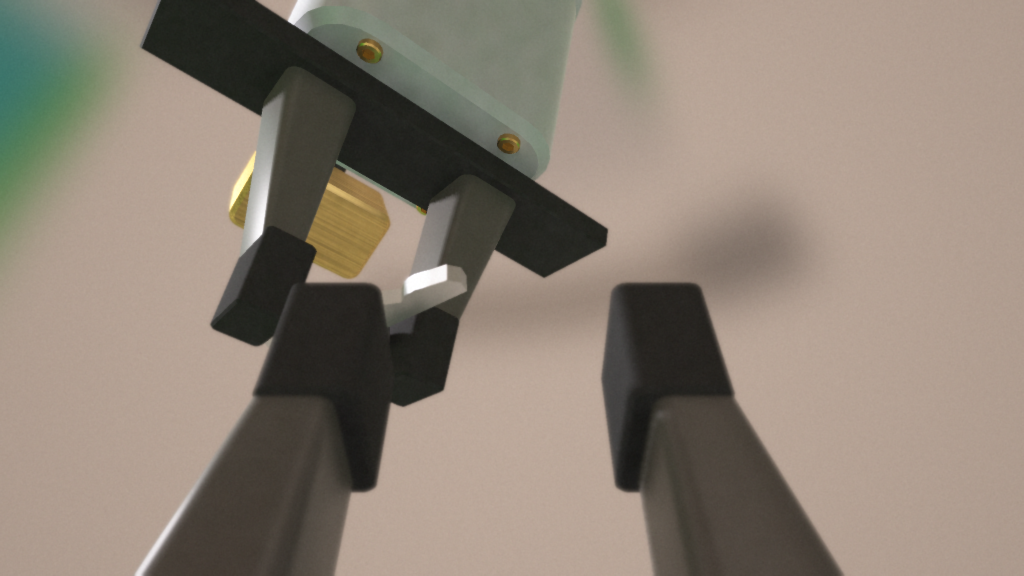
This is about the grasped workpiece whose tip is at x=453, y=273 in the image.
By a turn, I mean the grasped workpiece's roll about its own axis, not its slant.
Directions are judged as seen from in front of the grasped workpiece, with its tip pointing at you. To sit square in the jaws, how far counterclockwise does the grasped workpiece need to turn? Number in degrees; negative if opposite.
-16.8

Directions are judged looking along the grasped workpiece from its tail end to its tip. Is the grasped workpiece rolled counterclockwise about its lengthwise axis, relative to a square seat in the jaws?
no
